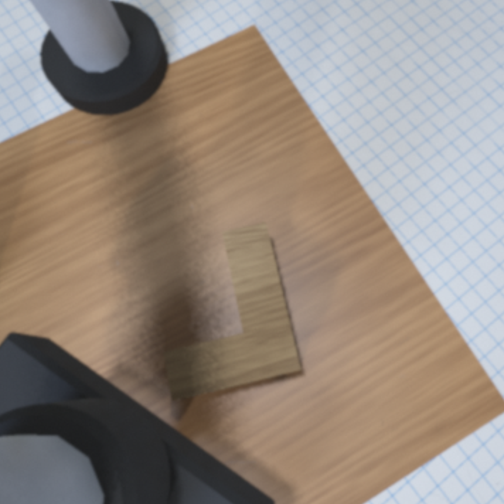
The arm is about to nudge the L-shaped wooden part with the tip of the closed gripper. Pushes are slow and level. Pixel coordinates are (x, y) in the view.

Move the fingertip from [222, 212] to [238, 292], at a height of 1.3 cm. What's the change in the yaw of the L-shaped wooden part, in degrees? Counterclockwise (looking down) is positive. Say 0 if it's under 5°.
0
